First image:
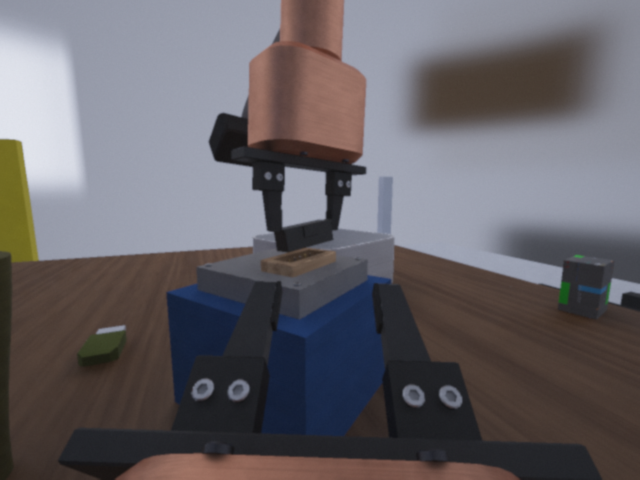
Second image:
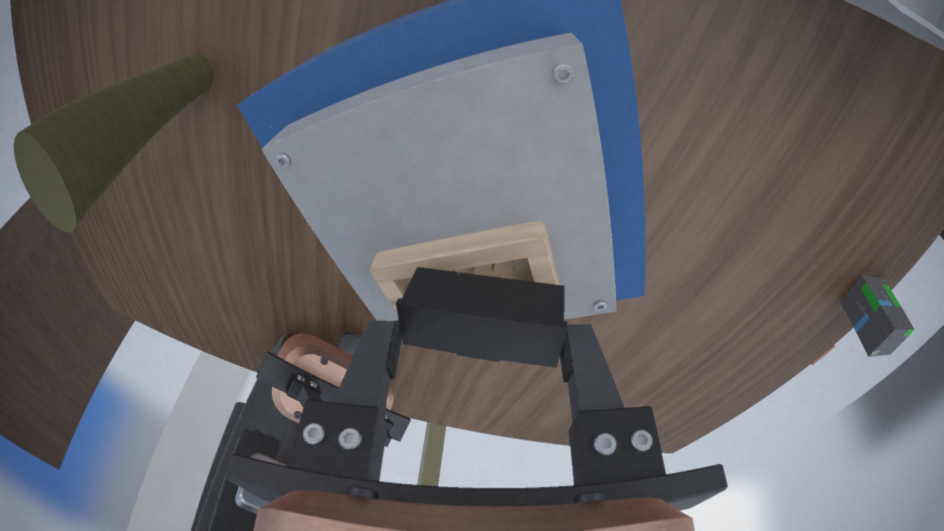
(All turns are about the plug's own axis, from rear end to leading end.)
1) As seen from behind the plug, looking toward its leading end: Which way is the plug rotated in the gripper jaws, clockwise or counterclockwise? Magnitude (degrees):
0°
